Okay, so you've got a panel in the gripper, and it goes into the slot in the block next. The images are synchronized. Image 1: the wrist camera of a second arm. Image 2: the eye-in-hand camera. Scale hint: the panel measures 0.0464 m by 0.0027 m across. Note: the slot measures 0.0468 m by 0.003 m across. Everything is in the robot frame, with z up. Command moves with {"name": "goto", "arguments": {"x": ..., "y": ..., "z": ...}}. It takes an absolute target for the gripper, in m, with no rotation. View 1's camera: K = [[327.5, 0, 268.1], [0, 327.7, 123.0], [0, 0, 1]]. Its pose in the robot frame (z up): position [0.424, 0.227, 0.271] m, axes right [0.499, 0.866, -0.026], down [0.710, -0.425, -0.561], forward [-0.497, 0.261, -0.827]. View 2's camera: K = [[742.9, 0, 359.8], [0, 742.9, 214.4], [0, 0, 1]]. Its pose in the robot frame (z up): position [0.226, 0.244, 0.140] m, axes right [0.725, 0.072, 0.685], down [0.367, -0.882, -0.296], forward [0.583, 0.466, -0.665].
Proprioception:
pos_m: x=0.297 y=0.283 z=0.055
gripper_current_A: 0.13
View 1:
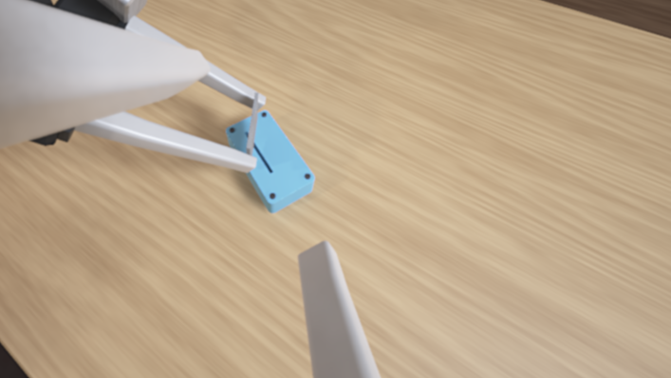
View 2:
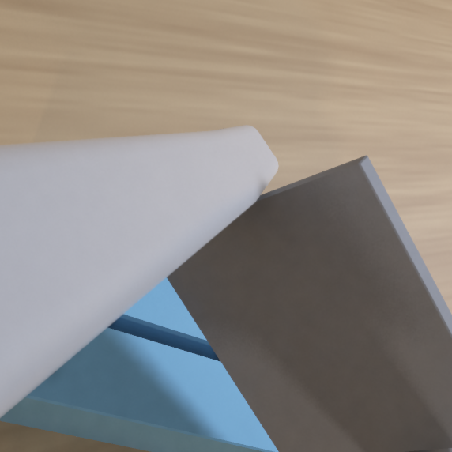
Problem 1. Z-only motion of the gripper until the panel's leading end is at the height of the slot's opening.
{"name": "goto", "arguments": {"x": 0.297, "y": 0.283, "z": 0.046}}
